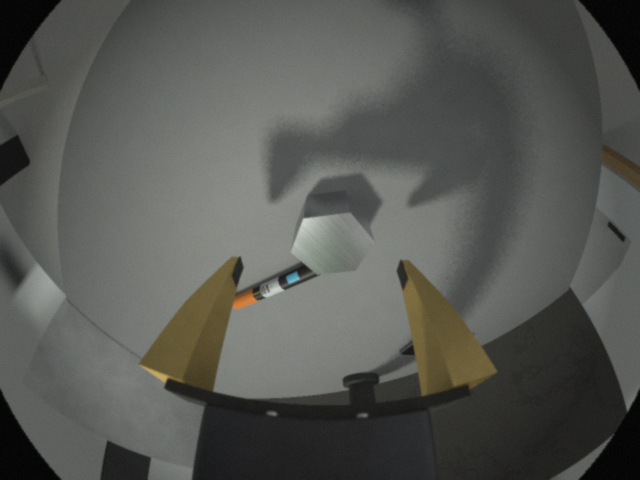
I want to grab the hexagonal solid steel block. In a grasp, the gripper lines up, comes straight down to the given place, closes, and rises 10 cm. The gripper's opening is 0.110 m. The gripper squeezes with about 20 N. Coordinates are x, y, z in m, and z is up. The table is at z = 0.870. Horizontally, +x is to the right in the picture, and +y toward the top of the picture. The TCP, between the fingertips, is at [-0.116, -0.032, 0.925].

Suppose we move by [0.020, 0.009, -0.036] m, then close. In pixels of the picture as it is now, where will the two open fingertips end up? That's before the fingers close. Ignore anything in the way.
[277, 222] and [411, 226]

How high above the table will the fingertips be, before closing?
0.019 m

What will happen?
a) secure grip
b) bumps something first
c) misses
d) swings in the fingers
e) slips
a
